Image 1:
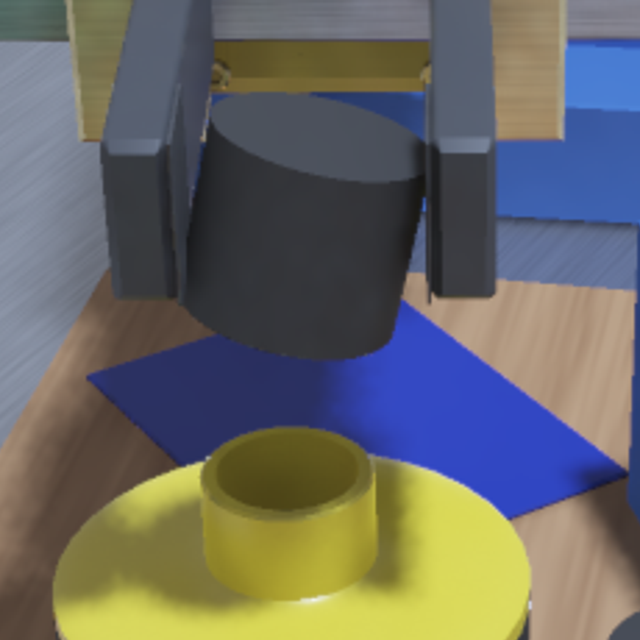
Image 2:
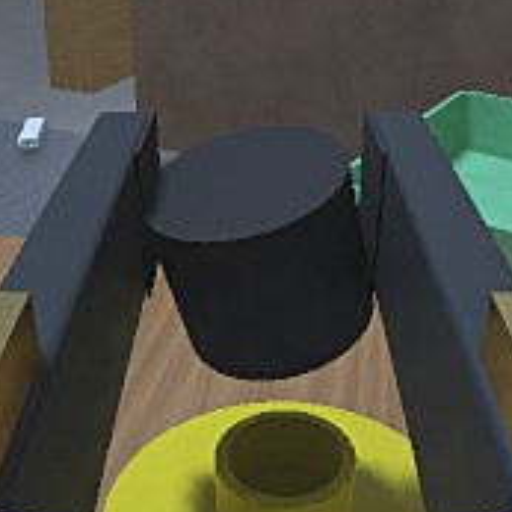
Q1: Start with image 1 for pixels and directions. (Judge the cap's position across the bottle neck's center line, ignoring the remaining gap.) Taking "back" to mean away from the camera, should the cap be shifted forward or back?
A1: back

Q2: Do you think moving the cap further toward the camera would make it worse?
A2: Yes

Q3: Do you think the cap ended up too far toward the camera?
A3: Yes

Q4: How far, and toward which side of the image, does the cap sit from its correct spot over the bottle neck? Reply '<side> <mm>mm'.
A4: right 0.9mm

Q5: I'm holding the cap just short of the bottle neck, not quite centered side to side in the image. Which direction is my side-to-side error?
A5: Rightward.

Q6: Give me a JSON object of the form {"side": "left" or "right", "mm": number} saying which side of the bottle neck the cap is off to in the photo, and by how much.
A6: {"side": "right", "mm": 0.9}

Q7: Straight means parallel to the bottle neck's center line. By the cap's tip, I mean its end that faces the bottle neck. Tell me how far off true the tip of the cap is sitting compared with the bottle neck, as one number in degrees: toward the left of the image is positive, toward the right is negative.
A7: 13°

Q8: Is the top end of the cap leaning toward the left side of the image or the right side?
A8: Right side

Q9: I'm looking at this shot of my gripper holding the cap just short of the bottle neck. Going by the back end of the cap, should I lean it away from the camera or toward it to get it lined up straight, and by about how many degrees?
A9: Toward the camera, 5°

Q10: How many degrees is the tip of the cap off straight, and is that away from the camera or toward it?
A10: 5°, toward the camera

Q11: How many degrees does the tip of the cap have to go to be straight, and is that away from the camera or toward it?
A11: 5°, away from the camera
